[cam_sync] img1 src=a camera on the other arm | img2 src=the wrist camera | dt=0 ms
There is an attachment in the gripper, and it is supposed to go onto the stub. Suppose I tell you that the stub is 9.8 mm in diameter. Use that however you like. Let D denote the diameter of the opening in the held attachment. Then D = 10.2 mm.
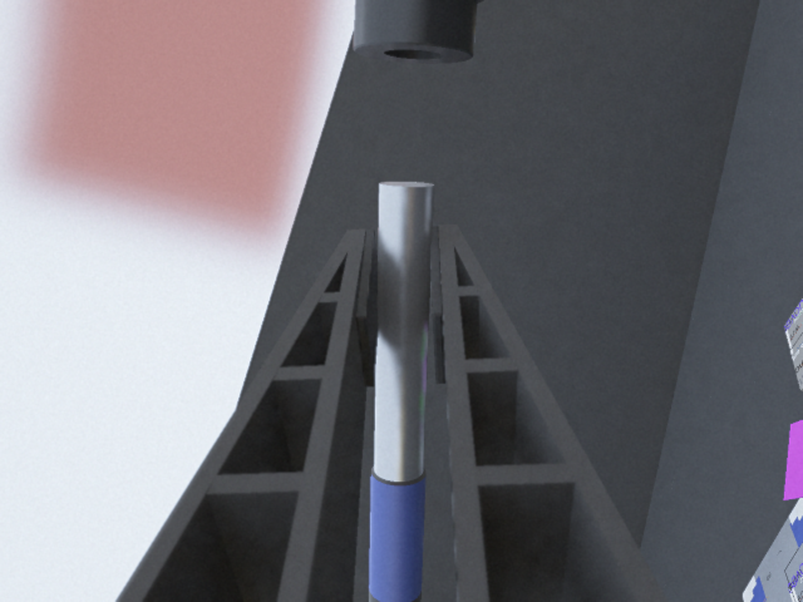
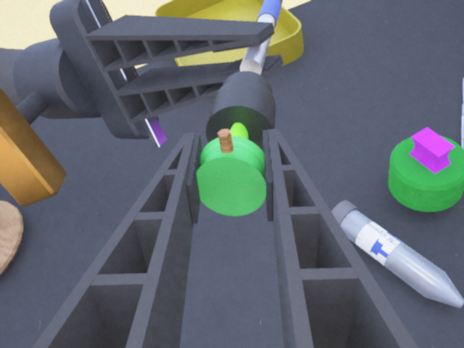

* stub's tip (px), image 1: [406, 184]
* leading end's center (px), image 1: [413, 54]
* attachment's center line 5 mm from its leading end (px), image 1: [414, 24]
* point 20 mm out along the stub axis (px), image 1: [410, 66]
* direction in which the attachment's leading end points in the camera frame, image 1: [-0.06, 0.98, 0.19]
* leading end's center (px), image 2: [246, 94]
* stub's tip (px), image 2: [250, 69]
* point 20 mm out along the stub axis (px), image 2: [243, 91]
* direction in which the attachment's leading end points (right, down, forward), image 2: [0.12, -0.66, 0.75]
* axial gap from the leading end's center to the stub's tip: 22.0 mm
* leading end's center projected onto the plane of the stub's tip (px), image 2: [254, 69]
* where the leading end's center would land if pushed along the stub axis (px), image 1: [409, 183]
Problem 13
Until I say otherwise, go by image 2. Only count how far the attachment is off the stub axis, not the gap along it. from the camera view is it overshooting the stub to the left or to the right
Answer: to the right
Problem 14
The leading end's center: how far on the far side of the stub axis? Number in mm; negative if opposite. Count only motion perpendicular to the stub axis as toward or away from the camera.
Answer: -0.7
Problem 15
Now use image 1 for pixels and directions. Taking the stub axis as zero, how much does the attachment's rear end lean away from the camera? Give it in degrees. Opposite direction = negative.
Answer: 3.7
